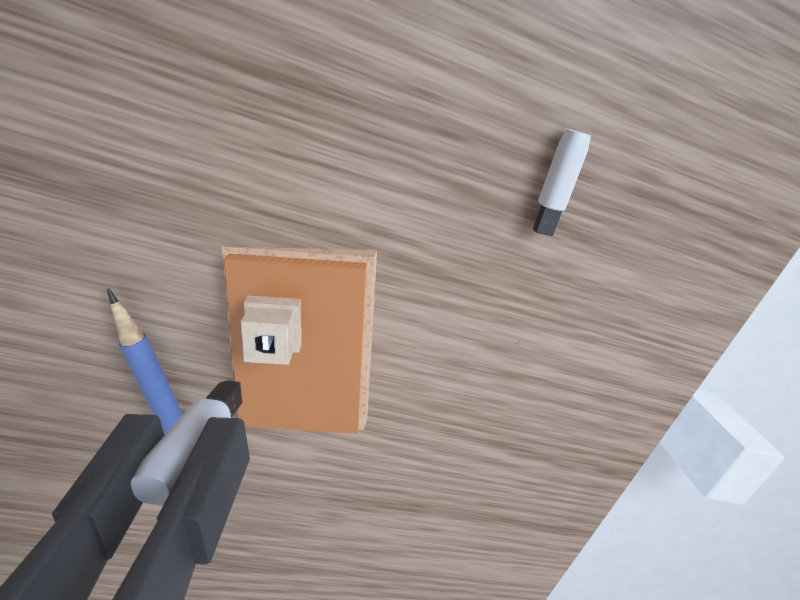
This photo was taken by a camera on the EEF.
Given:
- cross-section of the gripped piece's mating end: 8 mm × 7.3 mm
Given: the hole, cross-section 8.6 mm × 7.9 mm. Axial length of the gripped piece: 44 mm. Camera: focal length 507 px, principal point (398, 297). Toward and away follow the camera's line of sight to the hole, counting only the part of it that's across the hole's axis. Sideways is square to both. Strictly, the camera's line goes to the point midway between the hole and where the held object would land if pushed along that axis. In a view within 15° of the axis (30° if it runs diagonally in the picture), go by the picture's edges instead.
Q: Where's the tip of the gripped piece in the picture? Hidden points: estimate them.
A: (231, 390)
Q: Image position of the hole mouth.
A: (265, 344)
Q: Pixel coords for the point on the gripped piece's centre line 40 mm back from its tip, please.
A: (159, 480)
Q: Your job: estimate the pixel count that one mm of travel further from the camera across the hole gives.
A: 2.0
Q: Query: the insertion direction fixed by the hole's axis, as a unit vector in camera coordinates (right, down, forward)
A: [0.00, -0.45, 0.89]
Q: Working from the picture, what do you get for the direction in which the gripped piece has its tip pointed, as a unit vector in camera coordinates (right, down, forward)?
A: [0.15, -0.40, 0.90]
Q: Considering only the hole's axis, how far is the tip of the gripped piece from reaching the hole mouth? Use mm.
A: 43.4 mm
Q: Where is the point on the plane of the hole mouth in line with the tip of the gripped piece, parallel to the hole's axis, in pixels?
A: (263, 323)
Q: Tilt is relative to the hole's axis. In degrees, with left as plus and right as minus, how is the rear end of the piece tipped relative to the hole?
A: +9°
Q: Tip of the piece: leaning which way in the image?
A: Right
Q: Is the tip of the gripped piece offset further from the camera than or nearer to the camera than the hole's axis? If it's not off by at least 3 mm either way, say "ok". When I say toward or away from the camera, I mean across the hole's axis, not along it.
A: nearer
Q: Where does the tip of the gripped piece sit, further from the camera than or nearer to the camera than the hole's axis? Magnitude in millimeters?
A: nearer, 8.7 mm
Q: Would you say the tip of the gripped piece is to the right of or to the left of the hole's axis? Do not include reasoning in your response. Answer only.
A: left
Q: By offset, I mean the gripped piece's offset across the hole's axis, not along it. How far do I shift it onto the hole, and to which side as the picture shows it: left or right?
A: 4.0 mm to the right
